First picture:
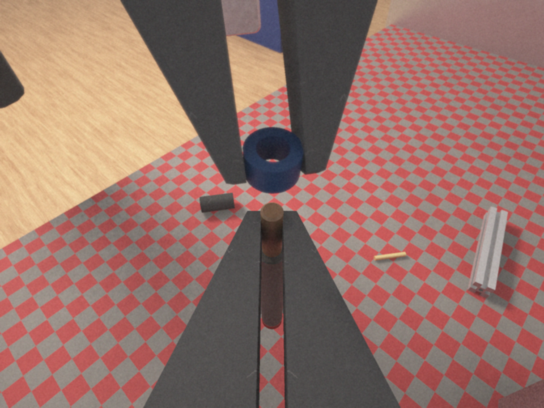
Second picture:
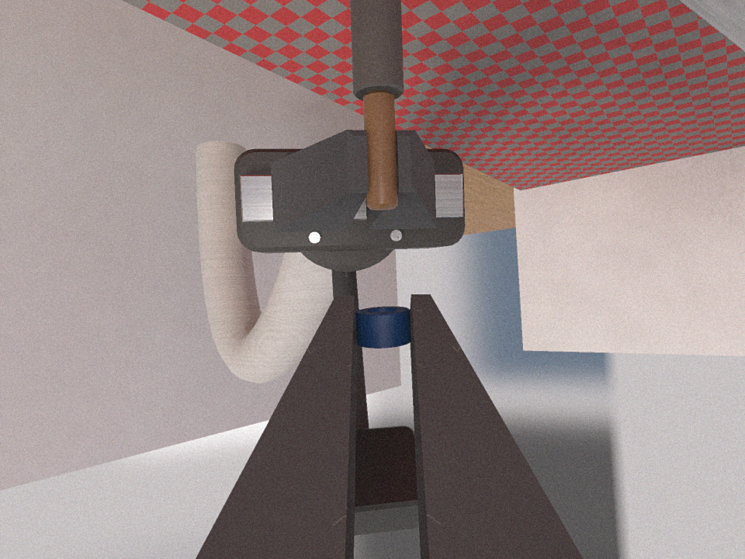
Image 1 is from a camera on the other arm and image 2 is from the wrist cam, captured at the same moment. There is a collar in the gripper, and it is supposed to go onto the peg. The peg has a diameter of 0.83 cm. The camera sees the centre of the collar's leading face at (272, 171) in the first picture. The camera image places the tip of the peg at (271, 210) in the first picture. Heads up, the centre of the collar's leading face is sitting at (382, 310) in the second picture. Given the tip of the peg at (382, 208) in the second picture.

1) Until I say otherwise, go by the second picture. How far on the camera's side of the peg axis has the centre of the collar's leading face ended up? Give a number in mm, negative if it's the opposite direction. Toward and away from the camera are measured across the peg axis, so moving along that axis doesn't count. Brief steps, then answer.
The second picture: leading end at (382, 310), peg at (382, 208)
The first picture: leading end at (272, 171), peg at (271, 210)
Let g be the gap along the axis, d the offset away from the second picture's camera, and s the offset to the right in the second picture
s ≈ -0.9 mm
In the second picture it looks 28.2 mm out along the axis: 0.99 g + 0.11 d = 28.2
In the first picture it looks 10.7 mm out along the axis: 0.56 g - 0.82 d + 0.14 s = 10.7
Solving: g = 27.8 mm, d = 5.8 mm
Answer: -5.8
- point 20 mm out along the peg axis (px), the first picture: (271, 173)
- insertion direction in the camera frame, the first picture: [0.00, 0.57, 0.82]
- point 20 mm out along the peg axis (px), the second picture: (384, 283)
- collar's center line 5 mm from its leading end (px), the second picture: (383, 327)
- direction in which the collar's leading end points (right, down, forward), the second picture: [-0.06, -0.99, -0.08]
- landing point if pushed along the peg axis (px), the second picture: (379, 211)
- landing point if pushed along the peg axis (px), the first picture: (272, 224)
